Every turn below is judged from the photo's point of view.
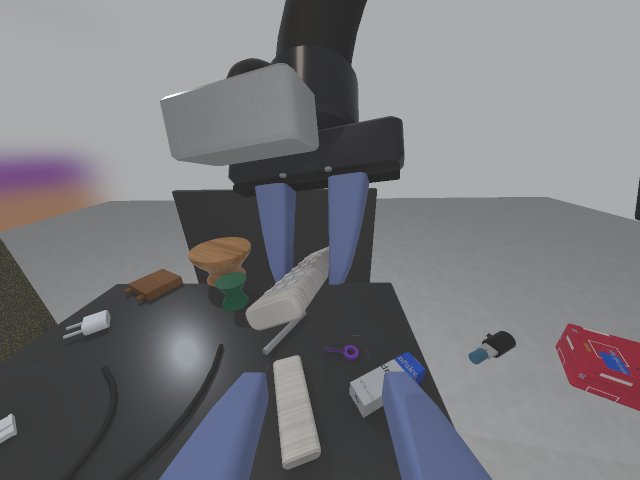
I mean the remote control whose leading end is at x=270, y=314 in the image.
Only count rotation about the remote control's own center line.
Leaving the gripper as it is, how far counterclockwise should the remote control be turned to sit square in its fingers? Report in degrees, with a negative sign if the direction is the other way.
-20

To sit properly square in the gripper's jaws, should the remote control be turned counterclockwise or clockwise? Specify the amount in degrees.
20° clockwise
